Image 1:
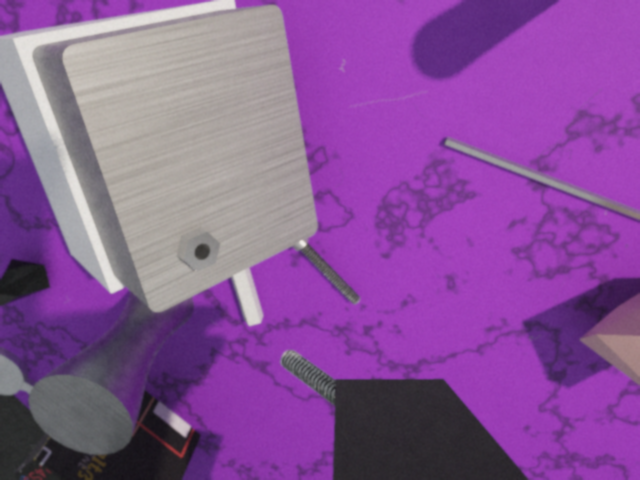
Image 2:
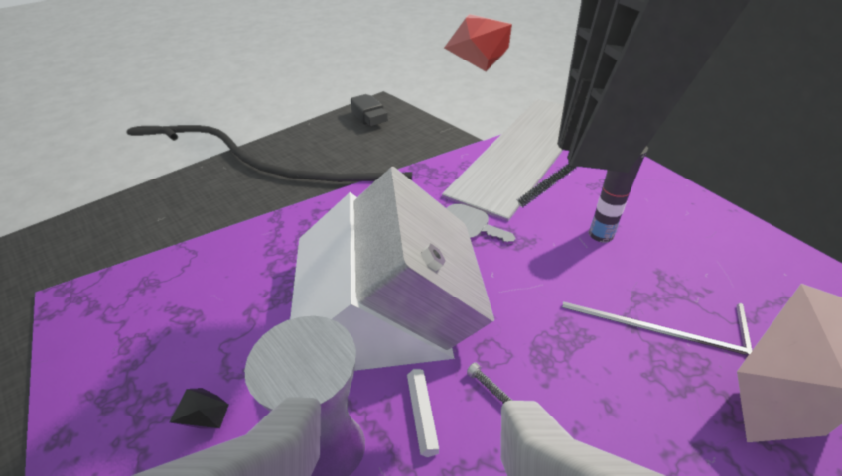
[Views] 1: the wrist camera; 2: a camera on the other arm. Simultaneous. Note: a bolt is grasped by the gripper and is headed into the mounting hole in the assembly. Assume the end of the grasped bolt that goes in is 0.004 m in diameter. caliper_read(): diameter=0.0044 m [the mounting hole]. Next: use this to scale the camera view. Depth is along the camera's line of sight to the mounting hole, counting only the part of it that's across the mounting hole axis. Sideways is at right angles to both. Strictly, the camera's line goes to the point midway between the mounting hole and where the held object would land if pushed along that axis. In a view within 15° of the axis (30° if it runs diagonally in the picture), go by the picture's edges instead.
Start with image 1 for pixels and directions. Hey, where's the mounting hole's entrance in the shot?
[202, 251]

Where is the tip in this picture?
[287, 358]

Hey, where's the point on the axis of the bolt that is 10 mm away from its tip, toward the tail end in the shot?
[318, 380]

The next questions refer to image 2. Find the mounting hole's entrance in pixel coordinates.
[436, 254]

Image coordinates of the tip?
[519, 204]

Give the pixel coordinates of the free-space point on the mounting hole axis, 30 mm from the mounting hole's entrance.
[497, 208]

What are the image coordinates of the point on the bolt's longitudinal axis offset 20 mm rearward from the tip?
[570, 166]

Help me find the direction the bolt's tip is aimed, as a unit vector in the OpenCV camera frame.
[-0.73, 0.57, 0.39]

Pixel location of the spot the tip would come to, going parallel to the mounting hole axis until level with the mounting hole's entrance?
[433, 267]

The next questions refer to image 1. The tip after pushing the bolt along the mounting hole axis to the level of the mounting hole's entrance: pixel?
[197, 292]

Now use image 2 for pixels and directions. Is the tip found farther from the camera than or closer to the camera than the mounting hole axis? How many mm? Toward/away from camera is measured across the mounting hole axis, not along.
closer, 10 mm

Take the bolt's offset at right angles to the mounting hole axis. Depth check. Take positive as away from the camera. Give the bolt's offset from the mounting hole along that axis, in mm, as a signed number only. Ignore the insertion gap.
-10
